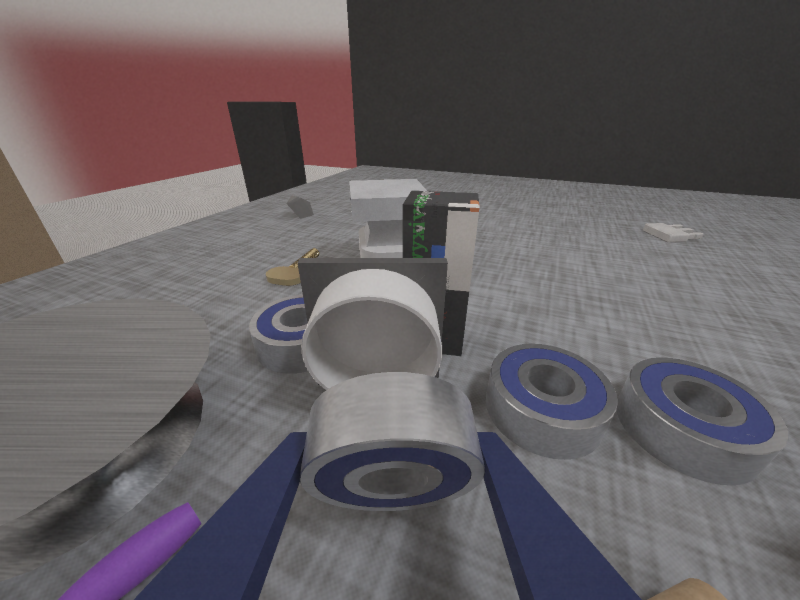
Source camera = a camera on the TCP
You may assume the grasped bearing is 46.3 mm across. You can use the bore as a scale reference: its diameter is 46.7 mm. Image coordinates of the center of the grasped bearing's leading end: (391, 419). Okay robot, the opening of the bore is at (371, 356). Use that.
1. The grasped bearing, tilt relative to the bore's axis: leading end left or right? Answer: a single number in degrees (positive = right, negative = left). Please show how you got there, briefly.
Leading end at (391, 419)
10 mm back along its center line: (392, 454)
If it were straight, that would be at (390, 450)
The difference has a component of 2.2 px right
At about 3.77 px/mm, that's 2.2 / 3.77 = 0.6 mm
Its rear end leans asin(0.6 / 10) = 3° that way, so its leading end points left
=> -3
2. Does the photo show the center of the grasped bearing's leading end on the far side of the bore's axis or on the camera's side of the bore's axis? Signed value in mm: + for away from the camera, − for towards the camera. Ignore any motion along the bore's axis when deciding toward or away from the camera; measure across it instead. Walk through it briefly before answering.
Leading end at (391, 419), bore at (371, 356)
Gap along the axis ≈ 26.8 mm
Pushed straight in, it lands at (393, 358)
Its miss has a component of 0.5 px away from the camera
Scale that way ≈ 2.16 px/mm
Offset = 0.5 / 2.16 = 0.2 mm
=> 0.2
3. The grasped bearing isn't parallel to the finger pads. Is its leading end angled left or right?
Left
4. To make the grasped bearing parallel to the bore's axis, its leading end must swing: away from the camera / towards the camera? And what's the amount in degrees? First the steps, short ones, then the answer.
Leading end at (391, 419)
10 mm back along its center line: (392, 454)
If it were straight, that would be at (390, 450)
The difference has a component of 4.6 px away from the camera
At about 2.36 px/mm, that's 4.6 / 2.36 = 1.9 mm
Its rear end leans asin(1.9 / 10) = 11° that way, so its leading end points towards the camera
=> Away, 11°
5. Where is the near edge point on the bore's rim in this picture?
(374, 300)
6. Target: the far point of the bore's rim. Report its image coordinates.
(369, 402)
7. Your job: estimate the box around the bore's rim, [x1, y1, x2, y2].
[305, 300, 437, 402]
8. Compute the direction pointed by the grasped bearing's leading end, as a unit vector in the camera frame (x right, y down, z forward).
[-0.04, -0.67, 0.74]
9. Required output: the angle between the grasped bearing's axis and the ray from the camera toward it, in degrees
62°
